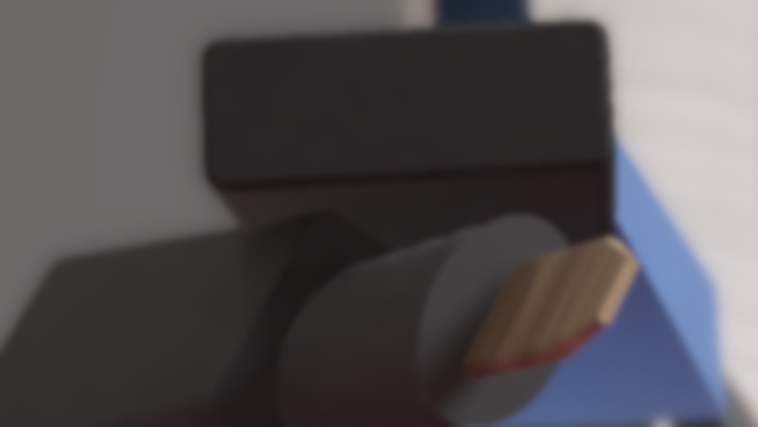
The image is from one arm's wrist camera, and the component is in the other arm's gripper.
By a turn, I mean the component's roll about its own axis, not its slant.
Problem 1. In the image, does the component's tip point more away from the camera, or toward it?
toward
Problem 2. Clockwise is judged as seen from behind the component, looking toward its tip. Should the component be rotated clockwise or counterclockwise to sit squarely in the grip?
clockwise
